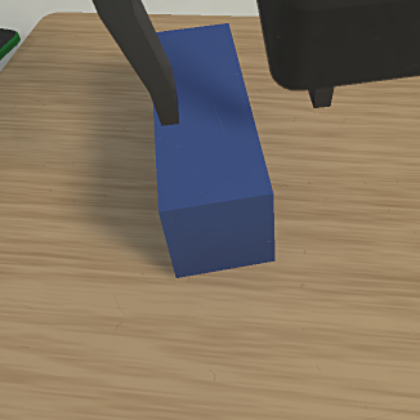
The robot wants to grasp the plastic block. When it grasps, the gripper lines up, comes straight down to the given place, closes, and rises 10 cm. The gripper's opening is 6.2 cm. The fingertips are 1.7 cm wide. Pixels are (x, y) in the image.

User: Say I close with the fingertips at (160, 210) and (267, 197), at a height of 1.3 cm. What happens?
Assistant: It's held firmly, and lifts cleanly.
